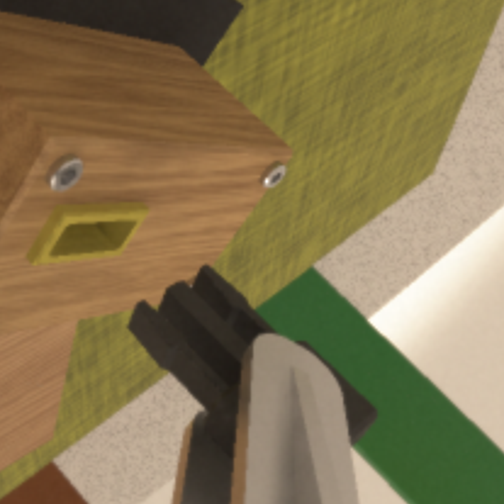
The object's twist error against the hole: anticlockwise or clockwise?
The twist error is anticlockwise.

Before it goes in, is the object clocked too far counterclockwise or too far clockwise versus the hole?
counterclockwise

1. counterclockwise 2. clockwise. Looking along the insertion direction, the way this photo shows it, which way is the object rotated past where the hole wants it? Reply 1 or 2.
1

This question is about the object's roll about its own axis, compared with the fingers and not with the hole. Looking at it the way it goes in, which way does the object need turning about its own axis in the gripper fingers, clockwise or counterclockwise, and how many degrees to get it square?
23° clockwise

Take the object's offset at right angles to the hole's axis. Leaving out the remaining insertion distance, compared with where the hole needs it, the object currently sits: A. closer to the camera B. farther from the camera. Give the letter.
B

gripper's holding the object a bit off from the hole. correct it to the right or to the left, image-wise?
to the left

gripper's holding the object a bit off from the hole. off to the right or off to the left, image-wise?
to the right
